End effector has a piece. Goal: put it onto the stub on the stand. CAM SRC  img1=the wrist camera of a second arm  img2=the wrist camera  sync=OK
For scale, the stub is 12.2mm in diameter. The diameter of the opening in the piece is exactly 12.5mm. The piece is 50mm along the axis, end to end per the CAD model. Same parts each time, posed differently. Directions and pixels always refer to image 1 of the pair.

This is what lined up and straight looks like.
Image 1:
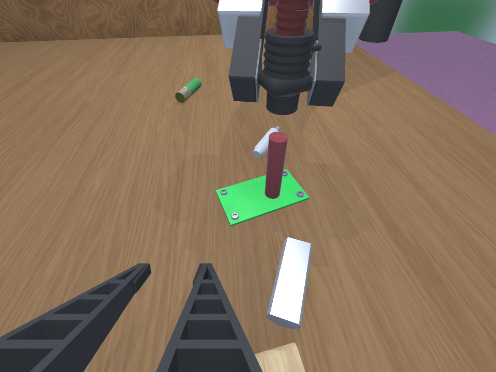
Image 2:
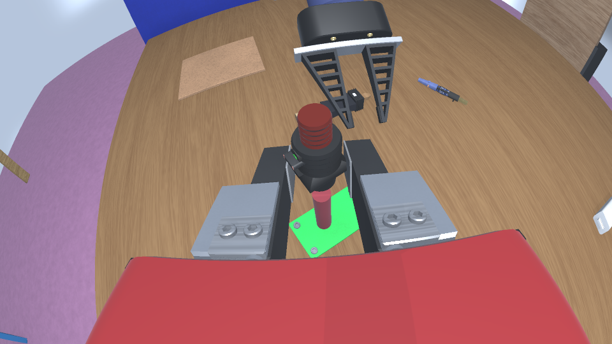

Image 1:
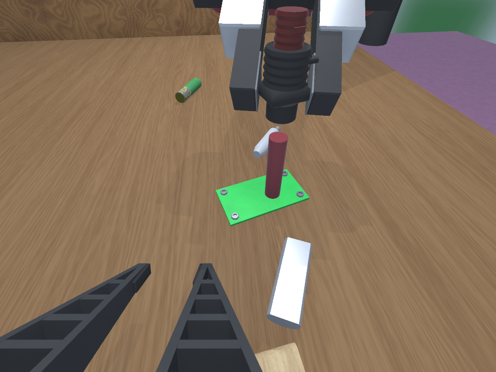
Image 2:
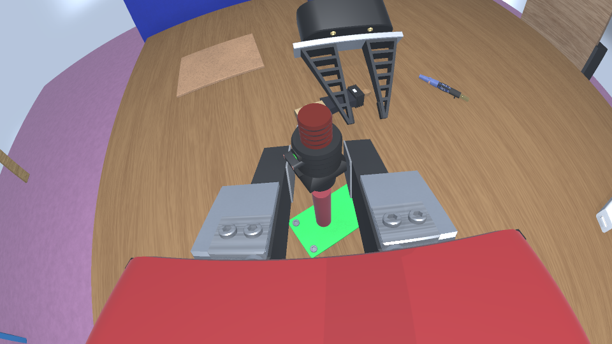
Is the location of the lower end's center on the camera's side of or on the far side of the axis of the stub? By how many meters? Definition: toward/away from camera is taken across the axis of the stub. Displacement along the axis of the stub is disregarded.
0.000 m

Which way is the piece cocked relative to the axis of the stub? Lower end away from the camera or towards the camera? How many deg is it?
0°

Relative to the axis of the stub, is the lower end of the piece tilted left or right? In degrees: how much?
0°

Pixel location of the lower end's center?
(280, 116)

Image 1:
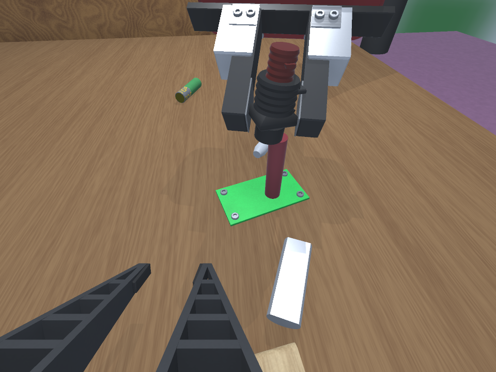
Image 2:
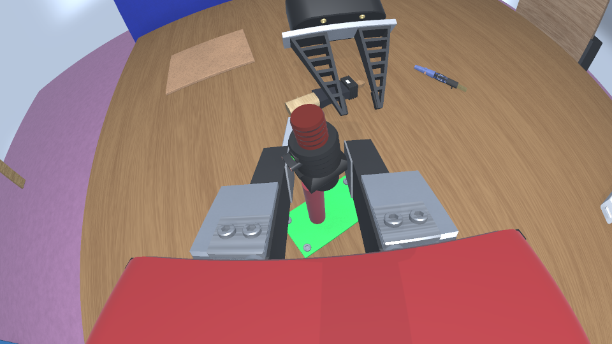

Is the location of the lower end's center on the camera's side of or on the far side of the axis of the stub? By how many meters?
0.002 m to the camera's side

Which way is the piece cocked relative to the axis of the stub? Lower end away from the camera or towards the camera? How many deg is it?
0°

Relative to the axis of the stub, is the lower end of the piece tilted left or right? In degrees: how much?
6° left

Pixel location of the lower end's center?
(268, 136)

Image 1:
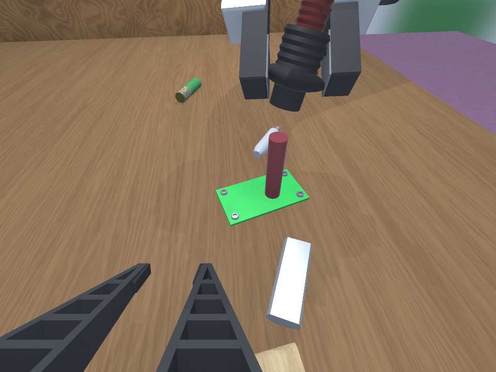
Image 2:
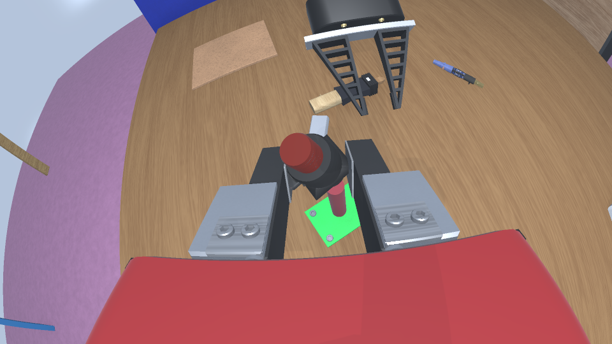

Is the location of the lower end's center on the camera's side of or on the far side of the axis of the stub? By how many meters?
0.000 m

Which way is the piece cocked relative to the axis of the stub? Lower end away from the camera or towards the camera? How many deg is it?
14° towards

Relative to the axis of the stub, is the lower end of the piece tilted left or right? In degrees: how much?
11° left

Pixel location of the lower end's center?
(284, 106)

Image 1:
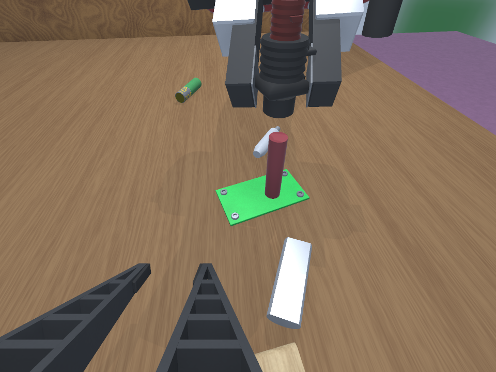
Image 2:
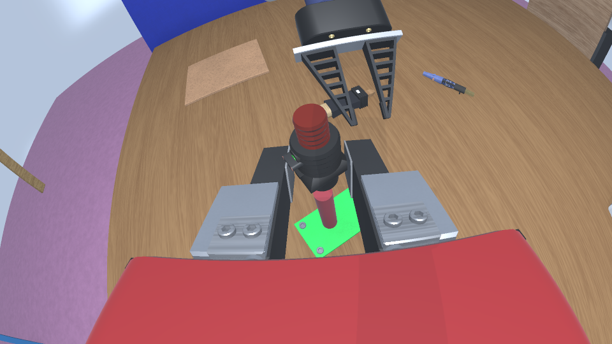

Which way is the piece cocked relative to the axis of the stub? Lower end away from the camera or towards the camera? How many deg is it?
0°

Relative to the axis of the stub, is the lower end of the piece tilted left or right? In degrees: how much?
0°

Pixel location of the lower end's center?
(278, 110)

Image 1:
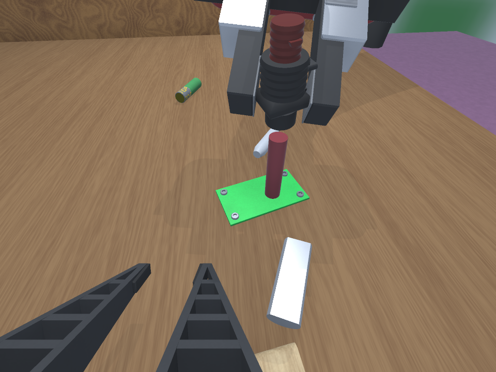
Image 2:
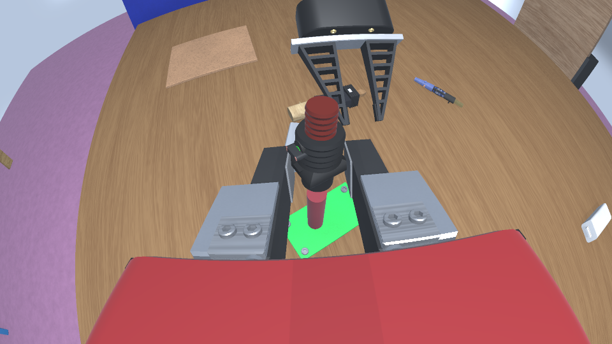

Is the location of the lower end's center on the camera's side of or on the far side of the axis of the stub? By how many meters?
0.002 m to the camera's side

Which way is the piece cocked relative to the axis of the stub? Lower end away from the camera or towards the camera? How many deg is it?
9° away

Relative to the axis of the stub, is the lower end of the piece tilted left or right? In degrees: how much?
2° right

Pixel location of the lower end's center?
(280, 120)
